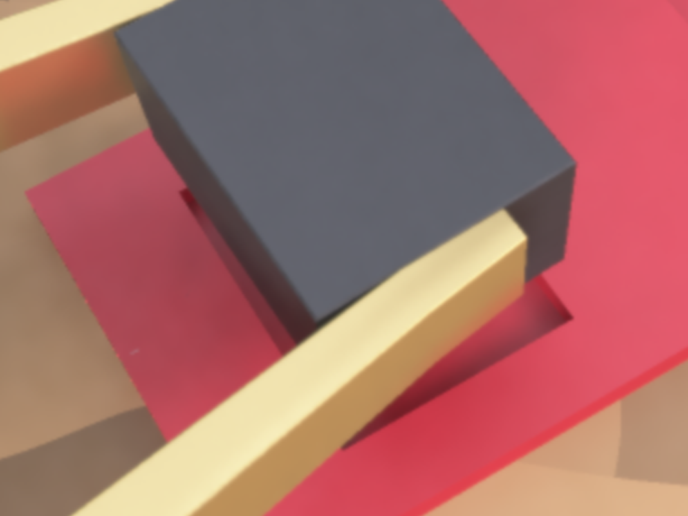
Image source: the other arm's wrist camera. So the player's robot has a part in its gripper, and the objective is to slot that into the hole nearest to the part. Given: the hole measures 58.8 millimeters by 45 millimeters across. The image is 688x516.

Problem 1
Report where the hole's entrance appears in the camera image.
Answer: (370, 253)
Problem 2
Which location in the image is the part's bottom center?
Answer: (354, 198)
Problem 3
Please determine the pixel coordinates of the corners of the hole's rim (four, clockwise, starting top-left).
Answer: (178, 192), (394, 78), (574, 318), (342, 451)
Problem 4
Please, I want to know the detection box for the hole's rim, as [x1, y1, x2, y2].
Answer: [178, 78, 574, 451]
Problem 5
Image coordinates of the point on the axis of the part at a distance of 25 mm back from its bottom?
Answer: (340, 111)
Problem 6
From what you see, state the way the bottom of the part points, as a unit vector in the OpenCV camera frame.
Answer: [0.05, 0.38, 0.92]
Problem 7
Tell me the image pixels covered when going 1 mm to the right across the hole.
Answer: 5.8
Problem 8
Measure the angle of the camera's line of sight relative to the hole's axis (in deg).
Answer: 31°
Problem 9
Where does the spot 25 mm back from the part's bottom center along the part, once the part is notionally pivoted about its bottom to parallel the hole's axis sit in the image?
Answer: (339, 105)
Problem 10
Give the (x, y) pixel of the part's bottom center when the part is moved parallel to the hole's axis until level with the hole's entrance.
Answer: (362, 257)
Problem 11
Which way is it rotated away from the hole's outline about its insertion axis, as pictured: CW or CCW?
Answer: CCW
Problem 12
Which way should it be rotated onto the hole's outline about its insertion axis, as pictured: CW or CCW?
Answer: CW
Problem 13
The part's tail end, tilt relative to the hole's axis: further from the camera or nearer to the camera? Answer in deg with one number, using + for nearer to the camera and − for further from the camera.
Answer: 3
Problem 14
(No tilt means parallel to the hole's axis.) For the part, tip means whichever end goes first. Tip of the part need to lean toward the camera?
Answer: Yes
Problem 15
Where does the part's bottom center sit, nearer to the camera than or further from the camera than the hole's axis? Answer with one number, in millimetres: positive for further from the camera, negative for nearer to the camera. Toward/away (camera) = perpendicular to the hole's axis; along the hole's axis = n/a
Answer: -1
